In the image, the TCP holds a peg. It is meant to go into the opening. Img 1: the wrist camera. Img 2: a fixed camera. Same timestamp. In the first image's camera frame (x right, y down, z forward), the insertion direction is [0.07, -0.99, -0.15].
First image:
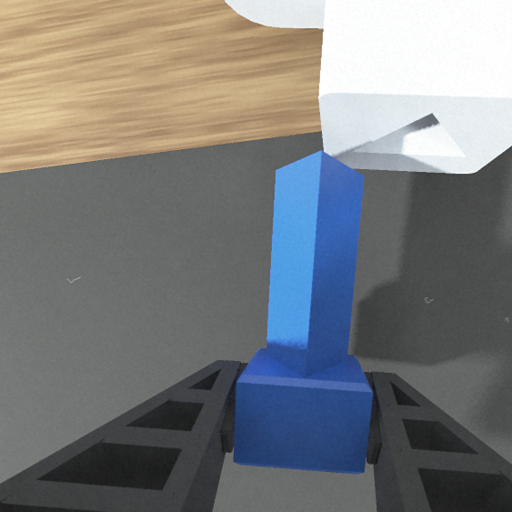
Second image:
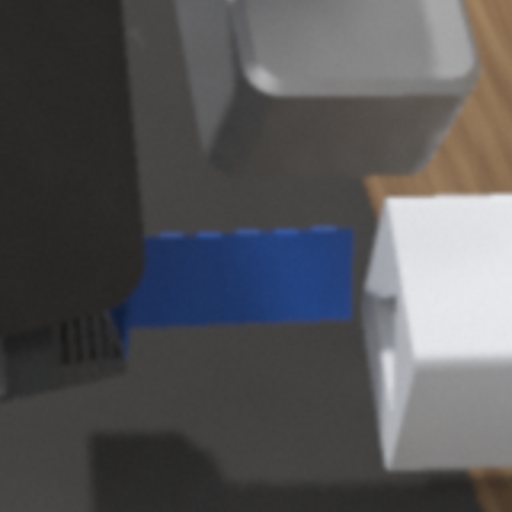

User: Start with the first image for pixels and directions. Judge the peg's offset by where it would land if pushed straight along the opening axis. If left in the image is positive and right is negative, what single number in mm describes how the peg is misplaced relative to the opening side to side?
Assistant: +15 mm

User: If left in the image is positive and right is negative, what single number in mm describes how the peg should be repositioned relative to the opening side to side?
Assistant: -15 mm

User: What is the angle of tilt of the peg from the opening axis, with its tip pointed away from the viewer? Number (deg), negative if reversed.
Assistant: -1.4

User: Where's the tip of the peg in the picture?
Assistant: (320, 166)

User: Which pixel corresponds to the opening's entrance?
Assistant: (414, 143)

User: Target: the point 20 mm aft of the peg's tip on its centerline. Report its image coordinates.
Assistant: (311, 287)

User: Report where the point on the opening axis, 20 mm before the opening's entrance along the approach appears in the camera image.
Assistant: (400, 271)

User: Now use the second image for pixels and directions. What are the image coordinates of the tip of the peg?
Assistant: (347, 258)

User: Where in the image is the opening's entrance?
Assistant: (387, 335)

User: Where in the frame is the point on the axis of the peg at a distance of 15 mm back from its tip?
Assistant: (248, 263)

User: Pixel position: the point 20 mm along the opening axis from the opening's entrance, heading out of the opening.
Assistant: (252, 339)

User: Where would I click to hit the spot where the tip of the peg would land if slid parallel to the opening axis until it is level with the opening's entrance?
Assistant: (371, 258)

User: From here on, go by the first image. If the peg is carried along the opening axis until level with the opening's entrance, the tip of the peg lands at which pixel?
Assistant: (322, 142)

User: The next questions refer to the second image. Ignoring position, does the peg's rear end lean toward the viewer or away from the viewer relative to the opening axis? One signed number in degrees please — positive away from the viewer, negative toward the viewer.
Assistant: 1.2
